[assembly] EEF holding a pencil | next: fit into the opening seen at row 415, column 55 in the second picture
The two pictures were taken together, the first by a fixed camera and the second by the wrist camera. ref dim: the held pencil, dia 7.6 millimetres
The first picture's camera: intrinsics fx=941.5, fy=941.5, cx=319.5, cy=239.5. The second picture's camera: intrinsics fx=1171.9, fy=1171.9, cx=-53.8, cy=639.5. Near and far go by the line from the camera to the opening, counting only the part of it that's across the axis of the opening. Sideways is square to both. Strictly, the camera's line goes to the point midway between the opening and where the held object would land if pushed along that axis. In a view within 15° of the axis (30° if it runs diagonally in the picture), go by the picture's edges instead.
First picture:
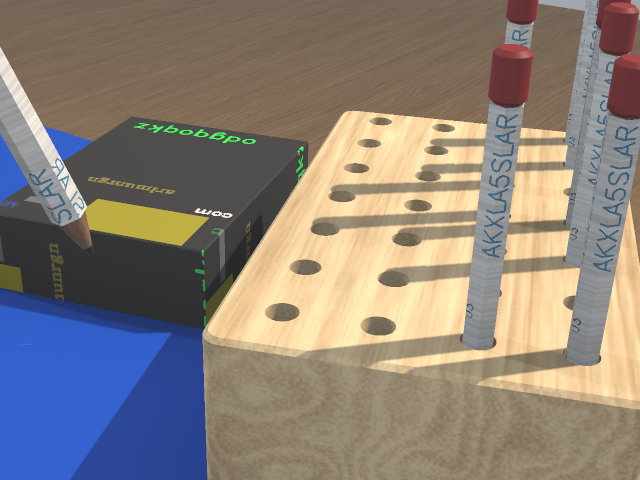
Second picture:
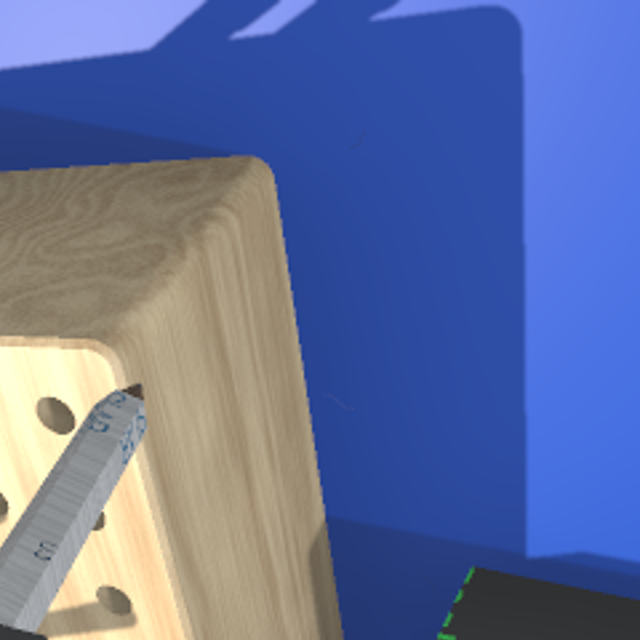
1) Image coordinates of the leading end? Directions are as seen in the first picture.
(92, 255)
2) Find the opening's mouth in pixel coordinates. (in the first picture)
(282, 312)
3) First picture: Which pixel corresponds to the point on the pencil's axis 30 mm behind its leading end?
(23, 132)
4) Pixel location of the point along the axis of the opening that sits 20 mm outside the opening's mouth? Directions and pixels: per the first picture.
(282, 234)
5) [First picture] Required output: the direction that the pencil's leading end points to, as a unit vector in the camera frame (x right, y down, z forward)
[0.30, 0.78, 0.56]
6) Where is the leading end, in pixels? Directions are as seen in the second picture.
(139, 385)
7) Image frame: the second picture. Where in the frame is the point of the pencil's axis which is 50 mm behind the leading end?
(29, 568)
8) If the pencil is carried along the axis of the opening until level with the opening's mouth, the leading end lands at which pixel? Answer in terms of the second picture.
(207, 298)
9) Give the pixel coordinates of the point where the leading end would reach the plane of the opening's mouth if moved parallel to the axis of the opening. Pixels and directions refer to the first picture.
(100, 345)
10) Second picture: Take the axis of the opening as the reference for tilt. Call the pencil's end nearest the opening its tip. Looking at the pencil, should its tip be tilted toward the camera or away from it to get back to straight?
toward
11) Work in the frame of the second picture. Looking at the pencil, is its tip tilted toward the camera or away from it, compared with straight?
away
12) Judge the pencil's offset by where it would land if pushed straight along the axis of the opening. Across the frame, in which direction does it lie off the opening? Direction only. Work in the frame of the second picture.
right
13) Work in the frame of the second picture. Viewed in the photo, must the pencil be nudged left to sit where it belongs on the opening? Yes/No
Yes
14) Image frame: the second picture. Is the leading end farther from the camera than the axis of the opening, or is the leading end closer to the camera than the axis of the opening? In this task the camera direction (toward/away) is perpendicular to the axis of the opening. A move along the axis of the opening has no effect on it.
Closer
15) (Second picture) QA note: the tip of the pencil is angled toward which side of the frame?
Left
